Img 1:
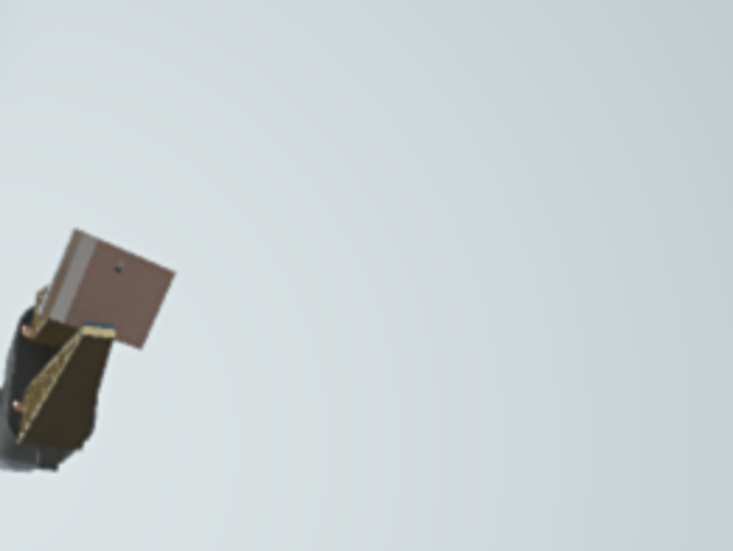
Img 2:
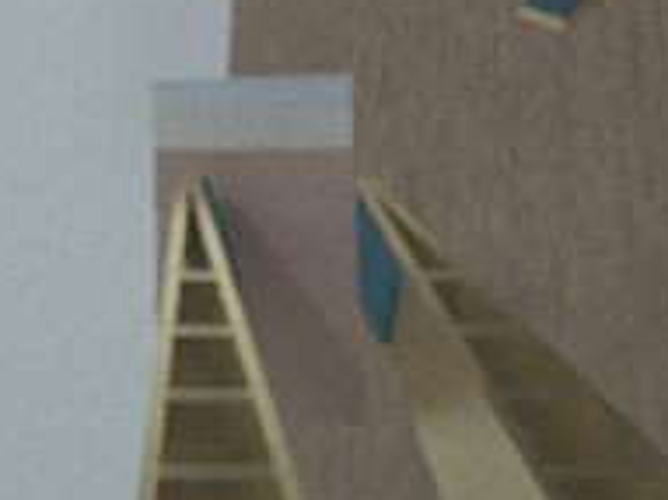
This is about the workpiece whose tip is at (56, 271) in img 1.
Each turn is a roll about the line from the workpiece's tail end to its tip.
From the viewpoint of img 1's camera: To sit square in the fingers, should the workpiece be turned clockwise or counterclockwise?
Counterclockwise
